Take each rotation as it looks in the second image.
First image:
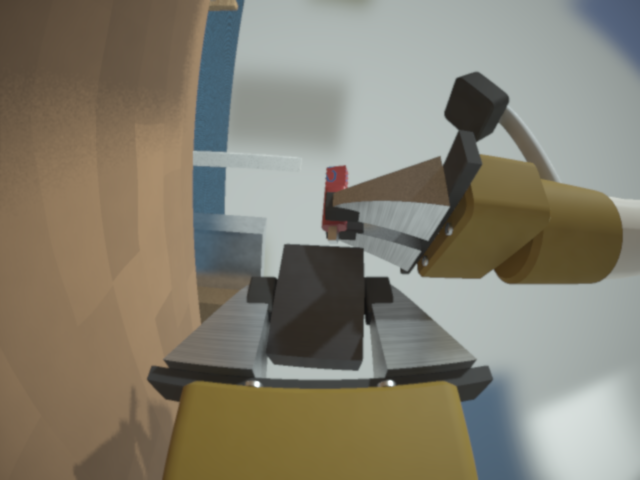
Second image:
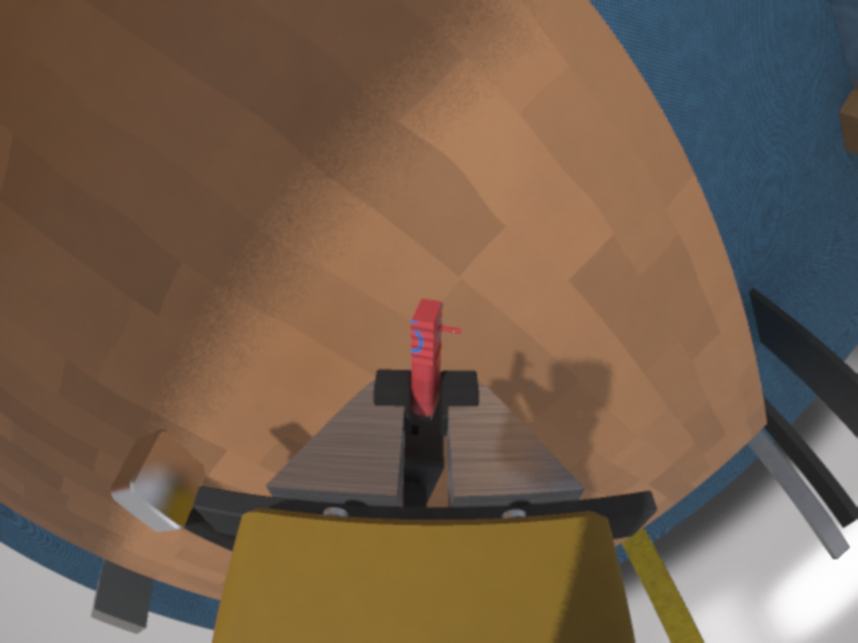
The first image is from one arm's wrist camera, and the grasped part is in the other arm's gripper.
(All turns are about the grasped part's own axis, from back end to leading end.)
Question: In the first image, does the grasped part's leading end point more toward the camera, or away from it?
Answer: toward

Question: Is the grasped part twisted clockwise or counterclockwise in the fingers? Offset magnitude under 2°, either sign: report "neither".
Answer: clockwise
